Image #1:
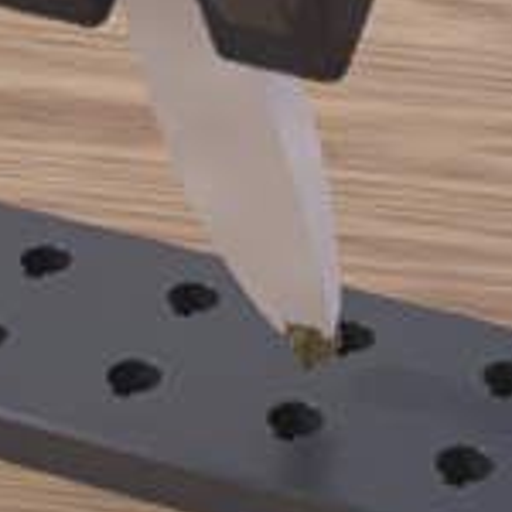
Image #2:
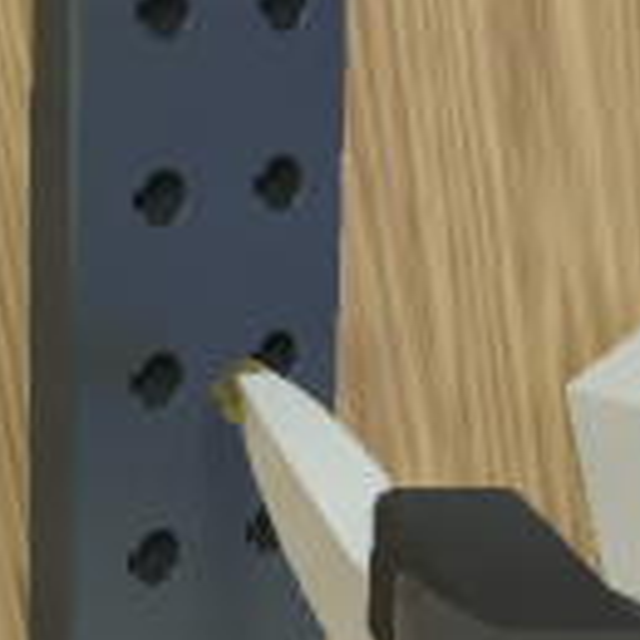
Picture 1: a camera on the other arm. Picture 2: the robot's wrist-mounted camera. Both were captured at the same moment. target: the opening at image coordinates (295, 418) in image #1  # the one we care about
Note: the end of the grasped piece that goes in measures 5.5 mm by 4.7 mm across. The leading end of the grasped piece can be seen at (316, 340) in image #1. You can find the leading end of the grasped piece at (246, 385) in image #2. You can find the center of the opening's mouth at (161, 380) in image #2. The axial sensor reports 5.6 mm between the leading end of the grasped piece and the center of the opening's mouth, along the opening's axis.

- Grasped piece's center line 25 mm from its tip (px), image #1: (274, 226)
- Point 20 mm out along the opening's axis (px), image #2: (321, 435)
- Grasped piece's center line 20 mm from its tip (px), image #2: (293, 458)
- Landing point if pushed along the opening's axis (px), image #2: (203, 371)
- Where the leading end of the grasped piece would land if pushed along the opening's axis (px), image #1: (314, 387)
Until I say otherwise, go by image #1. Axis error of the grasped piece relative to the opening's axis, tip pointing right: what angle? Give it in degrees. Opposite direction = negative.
9
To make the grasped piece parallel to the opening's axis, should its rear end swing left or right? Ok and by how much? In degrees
Right, 9°
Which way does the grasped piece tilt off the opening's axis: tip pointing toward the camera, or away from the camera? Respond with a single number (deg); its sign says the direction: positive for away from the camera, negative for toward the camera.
32
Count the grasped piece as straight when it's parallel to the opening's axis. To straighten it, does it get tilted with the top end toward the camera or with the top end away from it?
Top away
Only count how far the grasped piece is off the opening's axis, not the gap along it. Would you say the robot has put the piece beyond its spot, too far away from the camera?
Yes
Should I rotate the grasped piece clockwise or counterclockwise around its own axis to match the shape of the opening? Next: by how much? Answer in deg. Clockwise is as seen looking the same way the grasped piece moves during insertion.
Clockwise, 7°
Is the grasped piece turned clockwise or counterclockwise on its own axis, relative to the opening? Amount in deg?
Counterclockwise, 7°
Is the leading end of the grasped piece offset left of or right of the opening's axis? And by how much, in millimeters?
Right, 1.7 mm
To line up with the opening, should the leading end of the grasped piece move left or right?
Left
